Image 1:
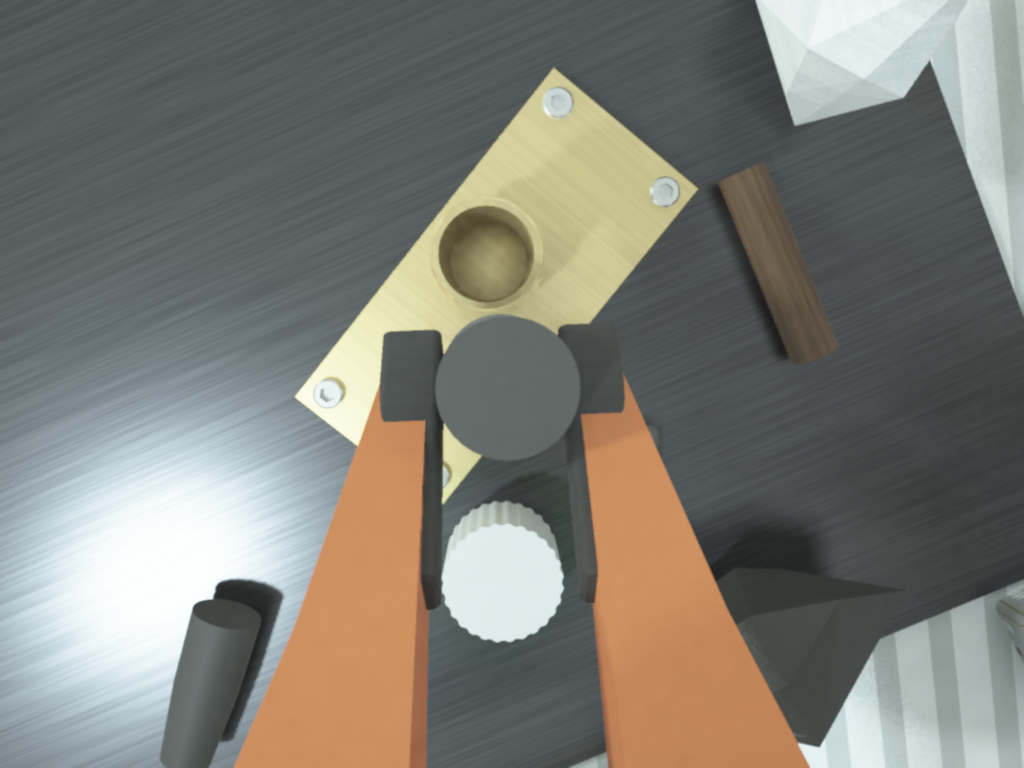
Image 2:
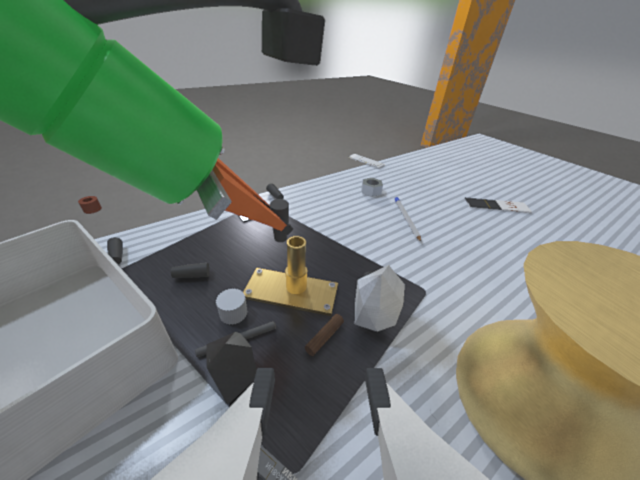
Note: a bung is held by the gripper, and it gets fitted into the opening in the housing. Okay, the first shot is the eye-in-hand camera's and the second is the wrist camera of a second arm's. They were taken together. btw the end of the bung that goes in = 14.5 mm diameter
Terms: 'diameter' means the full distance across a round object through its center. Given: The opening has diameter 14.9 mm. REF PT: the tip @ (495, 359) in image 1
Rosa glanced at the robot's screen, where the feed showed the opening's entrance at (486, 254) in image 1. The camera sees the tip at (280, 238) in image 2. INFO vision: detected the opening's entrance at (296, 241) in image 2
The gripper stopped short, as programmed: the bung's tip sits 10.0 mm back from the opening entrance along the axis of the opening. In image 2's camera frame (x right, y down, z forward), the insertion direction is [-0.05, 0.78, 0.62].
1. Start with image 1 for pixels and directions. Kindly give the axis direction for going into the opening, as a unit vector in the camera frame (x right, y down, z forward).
[-0.02, -0.10, 0.99]
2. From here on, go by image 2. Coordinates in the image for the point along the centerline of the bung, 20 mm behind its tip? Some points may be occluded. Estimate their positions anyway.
(280, 220)
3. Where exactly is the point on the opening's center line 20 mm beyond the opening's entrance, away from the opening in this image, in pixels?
(296, 224)
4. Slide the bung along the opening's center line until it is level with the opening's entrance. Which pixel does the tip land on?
(281, 247)
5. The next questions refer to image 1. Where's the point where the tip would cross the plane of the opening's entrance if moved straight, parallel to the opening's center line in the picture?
(495, 354)
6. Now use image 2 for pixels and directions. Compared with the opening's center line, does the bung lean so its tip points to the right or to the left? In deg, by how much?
0.3° left
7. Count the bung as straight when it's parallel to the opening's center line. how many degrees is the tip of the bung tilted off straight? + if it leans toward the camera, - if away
-2.5°
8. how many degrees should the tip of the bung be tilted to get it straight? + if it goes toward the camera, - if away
+2.5°
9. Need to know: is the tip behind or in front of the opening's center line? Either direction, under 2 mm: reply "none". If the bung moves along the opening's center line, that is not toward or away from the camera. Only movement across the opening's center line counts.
In front
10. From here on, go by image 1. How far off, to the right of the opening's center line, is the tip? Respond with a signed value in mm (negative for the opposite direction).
1
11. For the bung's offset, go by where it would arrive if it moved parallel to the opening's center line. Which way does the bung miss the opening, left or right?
right
